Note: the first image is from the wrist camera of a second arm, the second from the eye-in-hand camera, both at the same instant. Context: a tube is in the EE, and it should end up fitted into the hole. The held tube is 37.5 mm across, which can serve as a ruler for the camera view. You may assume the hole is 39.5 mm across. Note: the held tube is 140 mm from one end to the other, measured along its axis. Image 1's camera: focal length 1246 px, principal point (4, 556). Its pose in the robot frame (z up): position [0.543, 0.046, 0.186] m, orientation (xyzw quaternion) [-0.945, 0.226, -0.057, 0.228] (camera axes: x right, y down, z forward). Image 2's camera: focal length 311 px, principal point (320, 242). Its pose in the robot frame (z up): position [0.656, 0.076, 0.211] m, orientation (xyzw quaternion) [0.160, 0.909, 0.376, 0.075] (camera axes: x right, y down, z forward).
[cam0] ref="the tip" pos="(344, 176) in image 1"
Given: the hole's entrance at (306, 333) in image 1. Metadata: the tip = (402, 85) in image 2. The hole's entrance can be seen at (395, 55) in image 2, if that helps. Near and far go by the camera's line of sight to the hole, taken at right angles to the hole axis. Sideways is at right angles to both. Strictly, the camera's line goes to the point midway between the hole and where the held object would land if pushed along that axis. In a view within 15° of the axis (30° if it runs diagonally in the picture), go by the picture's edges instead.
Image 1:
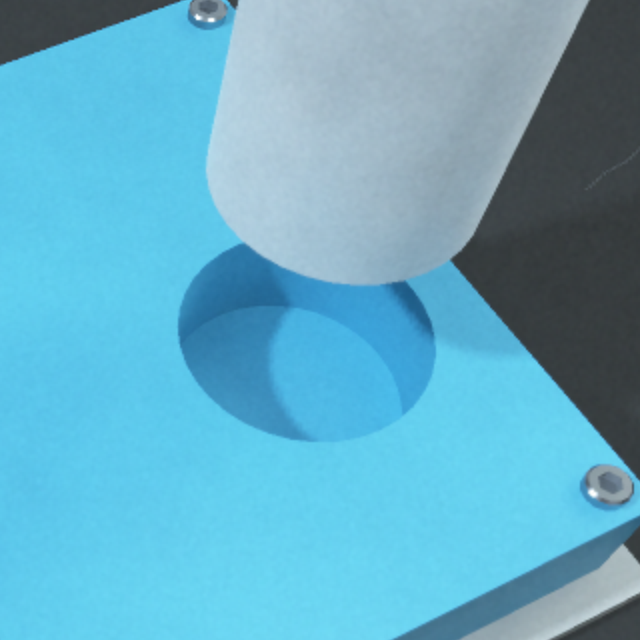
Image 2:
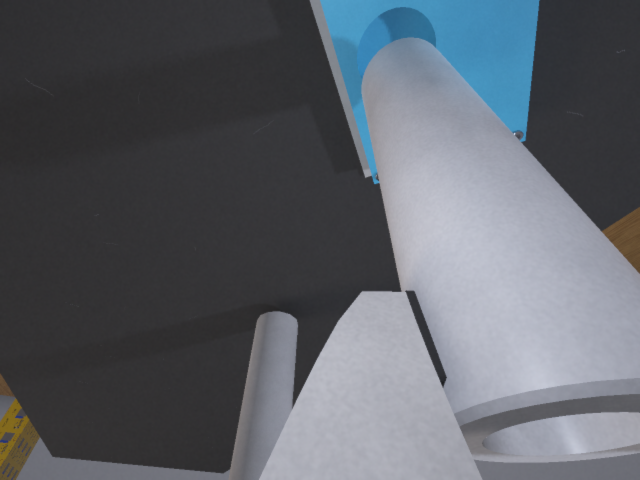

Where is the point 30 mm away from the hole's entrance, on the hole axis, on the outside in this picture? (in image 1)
(356, 193)
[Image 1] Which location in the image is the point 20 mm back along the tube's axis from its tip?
(385, 56)
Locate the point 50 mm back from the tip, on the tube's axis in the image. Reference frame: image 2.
(427, 137)
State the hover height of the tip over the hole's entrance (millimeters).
27.6 mm
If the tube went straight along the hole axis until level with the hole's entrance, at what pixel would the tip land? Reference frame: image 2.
(393, 66)
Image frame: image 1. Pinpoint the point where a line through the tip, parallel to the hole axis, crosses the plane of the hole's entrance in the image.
(300, 306)
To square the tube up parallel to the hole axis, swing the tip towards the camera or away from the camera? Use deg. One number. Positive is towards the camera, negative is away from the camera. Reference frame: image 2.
0
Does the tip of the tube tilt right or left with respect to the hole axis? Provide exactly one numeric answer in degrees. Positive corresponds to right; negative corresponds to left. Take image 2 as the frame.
0
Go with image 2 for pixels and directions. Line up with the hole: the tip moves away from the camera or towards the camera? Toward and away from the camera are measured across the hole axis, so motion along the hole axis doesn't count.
towards
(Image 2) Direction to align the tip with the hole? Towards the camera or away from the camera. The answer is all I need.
towards
